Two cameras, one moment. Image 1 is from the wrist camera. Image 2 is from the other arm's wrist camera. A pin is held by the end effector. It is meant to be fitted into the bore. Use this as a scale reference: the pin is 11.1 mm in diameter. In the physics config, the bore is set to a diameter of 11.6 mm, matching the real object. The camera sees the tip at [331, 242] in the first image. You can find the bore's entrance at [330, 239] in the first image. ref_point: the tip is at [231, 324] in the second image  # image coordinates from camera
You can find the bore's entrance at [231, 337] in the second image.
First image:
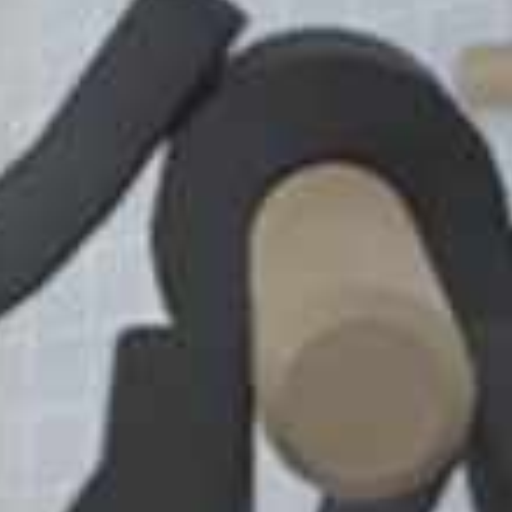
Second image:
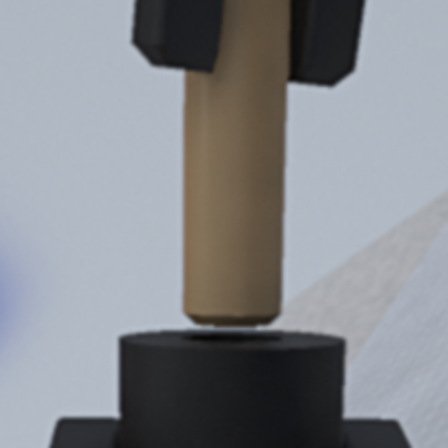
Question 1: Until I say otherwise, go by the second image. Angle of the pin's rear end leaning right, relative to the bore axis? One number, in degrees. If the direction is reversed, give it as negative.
0
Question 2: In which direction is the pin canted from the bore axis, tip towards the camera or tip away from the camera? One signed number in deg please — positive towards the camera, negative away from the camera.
0
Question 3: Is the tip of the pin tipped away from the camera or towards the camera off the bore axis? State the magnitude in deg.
0°
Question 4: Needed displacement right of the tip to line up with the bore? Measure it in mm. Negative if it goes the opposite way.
0
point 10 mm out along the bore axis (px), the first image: [336, 266]
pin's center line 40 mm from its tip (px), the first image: [362, 383]
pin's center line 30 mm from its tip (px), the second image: [236, 39]
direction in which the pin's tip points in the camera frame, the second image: [-0.01, 0.98, 0.20]
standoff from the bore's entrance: 1 mm
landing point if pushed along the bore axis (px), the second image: [231, 337]
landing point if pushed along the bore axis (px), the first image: [330, 239]
